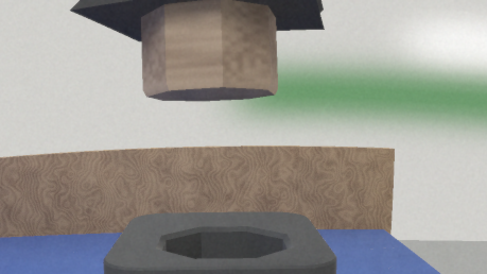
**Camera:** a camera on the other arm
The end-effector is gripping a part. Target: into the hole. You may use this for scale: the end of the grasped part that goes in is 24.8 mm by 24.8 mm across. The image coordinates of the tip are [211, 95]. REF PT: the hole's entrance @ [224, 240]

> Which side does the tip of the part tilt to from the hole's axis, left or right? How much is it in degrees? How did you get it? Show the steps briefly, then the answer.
Tip at [211, 95]
10 mm back along its center line: [210, 45]
If it were straight, that would be at [211, 45]
The difference has a component of 0.8 px left
At about 5.14 px/mm, that's 0.8 / 5.14 = 0.2 mm
Its tail end leans asin(0.2 / 10) = 1° that way, so its tip points right
Answer: right, 1°

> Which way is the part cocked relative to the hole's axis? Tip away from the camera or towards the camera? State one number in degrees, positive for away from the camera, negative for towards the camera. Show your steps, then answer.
Tip at [211, 95]
10 mm back along its center line: [210, 45]
If it were straight, that would be at [211, 45]
The difference has a component of 0.5 px away from the camera
At about 0.49 px/mm, that's 0.5 / 0.49 = 1.0 mm
Its tail end leans asin(1.0 / 10) = 6° that way, so its tip points towards the camera
Answer: -6
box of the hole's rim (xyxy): [161, 227, 287, 257]
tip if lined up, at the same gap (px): [223, 94]
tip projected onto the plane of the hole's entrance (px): [213, 240]
